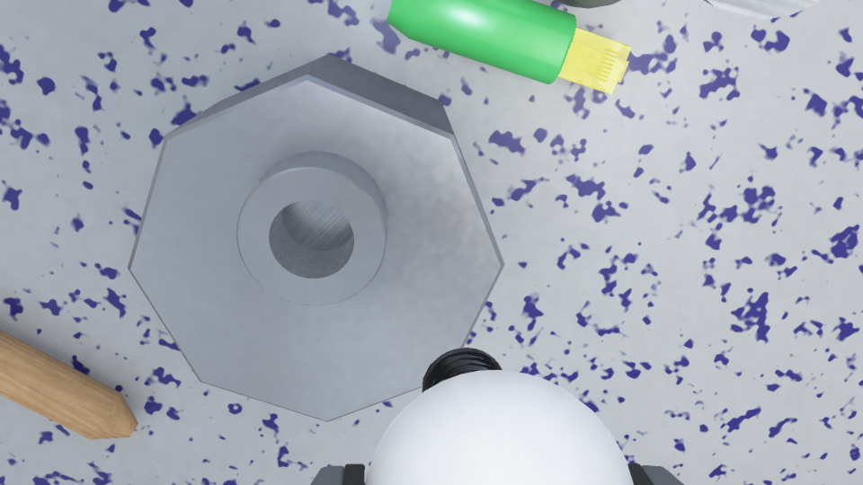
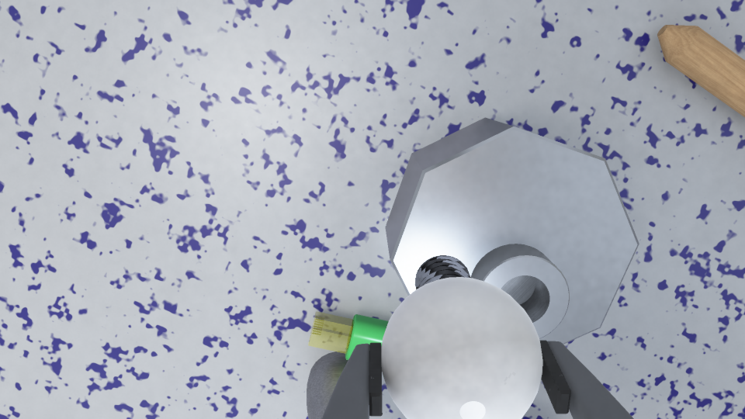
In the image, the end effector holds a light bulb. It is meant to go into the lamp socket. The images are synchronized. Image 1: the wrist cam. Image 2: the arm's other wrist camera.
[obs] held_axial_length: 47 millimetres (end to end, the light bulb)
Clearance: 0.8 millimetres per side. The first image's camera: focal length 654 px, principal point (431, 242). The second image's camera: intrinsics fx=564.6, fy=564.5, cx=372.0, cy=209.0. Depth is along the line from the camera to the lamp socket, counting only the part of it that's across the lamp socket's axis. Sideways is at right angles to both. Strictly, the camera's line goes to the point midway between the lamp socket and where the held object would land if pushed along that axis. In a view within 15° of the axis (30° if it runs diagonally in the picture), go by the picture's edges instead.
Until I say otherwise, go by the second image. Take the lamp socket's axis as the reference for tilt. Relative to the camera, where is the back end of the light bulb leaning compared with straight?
Away from the camera
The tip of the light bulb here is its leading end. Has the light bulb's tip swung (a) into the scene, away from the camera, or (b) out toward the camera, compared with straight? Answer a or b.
b
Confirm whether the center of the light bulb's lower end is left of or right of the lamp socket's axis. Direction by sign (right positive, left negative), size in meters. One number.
-0.0160
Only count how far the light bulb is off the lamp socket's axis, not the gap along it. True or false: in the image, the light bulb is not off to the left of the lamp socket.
False
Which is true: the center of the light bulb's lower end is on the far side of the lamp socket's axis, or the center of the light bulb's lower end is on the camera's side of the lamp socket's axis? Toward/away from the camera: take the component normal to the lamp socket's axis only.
Camera's side
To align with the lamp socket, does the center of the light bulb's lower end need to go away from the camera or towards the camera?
Away
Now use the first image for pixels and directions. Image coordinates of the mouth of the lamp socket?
(311, 240)
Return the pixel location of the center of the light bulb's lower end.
(464, 385)
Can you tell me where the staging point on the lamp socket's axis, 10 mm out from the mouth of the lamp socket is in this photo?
(304, 261)
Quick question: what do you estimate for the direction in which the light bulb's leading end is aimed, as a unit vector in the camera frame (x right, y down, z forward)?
[-0.07, -0.22, 0.97]
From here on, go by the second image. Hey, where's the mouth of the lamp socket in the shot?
(523, 300)
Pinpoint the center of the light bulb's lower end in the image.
(442, 278)
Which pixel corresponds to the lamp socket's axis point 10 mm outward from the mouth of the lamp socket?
(533, 314)
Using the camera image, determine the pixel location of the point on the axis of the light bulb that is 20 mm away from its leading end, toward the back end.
(452, 323)
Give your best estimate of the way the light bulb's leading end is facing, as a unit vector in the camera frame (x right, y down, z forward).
[0.00, -0.36, 0.93]
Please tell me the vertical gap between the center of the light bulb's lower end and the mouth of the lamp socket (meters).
0.0227
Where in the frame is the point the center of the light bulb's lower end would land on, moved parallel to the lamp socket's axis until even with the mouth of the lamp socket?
(431, 251)
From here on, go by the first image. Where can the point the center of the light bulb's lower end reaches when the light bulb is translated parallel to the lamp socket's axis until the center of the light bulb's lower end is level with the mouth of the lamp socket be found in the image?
(453, 319)
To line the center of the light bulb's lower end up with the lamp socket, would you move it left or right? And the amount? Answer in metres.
0.0276 m left
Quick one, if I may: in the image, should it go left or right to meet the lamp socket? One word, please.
left
